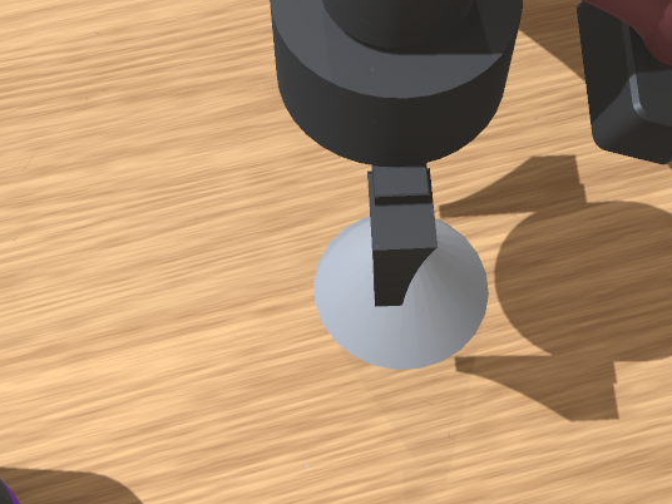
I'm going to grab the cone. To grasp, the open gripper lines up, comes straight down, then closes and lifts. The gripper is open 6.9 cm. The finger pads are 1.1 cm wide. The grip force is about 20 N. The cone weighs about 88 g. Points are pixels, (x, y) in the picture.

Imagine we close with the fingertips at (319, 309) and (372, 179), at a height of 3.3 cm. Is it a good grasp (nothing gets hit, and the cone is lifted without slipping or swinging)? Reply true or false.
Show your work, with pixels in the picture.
Way in: clear.
Between the pads: nothing. They close 0.4 cm to the side of it.
Answer: false
